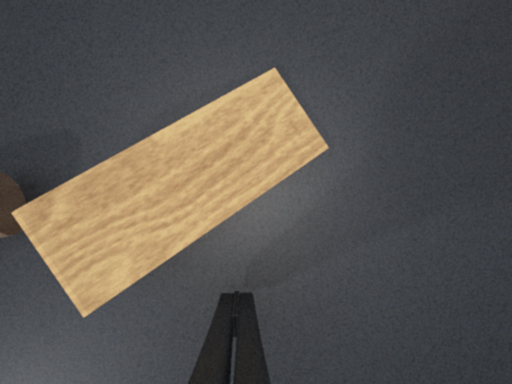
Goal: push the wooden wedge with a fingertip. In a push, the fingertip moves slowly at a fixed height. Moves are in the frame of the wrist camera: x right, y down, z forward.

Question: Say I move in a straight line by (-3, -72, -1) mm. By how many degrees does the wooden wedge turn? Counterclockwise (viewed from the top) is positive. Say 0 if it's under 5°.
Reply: 31

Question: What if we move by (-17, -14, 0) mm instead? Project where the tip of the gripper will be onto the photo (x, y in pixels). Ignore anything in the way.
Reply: (199, 270)

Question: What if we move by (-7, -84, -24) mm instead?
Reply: (215, 100)
